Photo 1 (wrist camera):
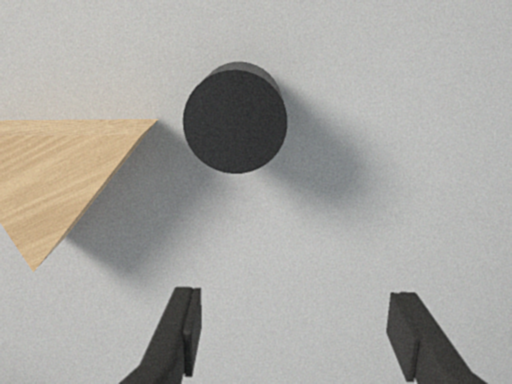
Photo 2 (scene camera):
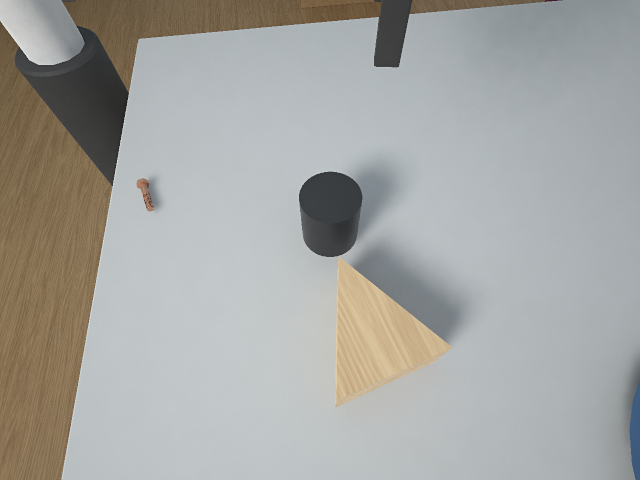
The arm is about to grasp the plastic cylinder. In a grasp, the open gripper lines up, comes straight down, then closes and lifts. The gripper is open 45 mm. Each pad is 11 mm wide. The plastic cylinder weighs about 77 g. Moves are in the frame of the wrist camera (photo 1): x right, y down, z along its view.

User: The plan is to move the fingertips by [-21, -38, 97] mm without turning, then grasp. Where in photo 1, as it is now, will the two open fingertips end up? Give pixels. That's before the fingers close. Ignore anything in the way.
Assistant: [177, 169] and [282, 172]

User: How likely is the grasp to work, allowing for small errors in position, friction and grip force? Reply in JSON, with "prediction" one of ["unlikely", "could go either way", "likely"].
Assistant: {"prediction": "unlikely"}

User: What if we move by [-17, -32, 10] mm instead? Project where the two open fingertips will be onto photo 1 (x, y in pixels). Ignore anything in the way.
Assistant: [141, 175] and [312, 179]

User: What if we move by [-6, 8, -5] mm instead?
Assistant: [173, 346] and [367, 351]

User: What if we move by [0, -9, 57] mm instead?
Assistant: [218, 246] and [346, 249]

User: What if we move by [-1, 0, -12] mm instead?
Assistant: [192, 320] and [398, 325]

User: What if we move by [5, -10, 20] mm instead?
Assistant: [226, 256] and [386, 260]
